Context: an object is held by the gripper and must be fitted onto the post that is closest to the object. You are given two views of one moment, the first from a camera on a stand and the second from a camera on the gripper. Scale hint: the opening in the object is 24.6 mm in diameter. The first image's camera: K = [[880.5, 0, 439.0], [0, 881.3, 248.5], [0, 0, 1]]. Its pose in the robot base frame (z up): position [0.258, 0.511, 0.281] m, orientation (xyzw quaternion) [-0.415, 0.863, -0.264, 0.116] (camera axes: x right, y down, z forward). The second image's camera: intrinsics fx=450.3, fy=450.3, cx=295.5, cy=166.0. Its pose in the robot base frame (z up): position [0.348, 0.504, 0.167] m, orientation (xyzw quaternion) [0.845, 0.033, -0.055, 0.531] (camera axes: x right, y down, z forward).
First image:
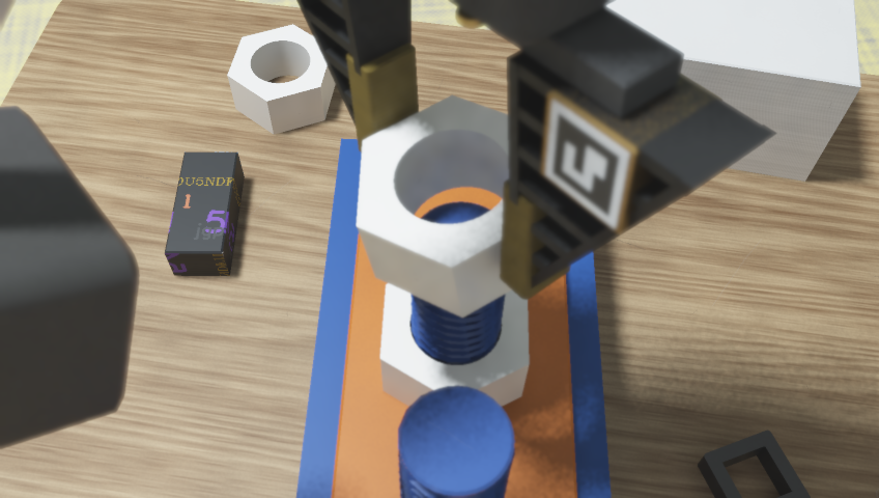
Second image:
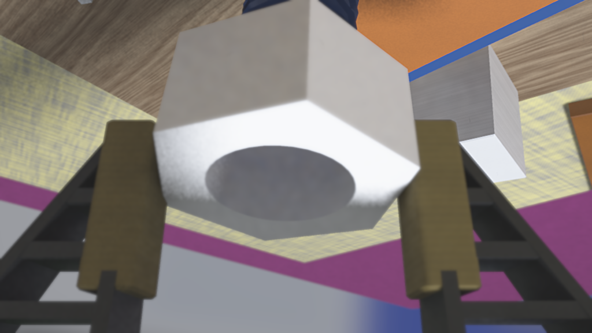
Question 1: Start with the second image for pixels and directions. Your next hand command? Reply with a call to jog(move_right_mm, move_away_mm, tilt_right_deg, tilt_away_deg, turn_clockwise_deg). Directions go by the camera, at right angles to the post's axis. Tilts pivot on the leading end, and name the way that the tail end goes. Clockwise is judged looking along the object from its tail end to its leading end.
jog(0.0, 0.0, -4, 7, 0)
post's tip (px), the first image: [461, 240]
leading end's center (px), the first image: [462, 231]
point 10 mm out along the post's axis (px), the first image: [463, 214]
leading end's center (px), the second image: [286, 93]
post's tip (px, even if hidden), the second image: [289, 77]
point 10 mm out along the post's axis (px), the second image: [282, 122]
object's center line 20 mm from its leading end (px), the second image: [280, 186]
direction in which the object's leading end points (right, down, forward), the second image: [0.04, -0.84, 0.54]
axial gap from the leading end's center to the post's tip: 4 mm
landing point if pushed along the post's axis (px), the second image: [289, 77]
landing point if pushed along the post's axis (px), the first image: [461, 240]
